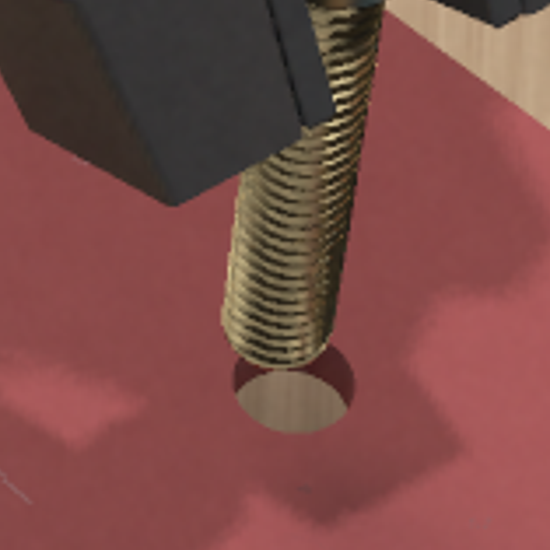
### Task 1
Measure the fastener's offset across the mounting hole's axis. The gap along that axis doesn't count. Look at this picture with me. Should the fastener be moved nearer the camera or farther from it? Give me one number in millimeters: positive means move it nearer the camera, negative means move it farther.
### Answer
-1.3 mm

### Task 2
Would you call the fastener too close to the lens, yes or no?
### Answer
Yes

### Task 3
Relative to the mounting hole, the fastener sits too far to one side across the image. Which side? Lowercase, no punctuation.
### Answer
left

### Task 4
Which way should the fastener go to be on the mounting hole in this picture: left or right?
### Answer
right

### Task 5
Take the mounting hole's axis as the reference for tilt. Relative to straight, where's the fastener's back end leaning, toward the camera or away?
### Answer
It's leaning toward the camera.

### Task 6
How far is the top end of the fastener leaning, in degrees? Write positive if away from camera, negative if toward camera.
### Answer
-2.8°
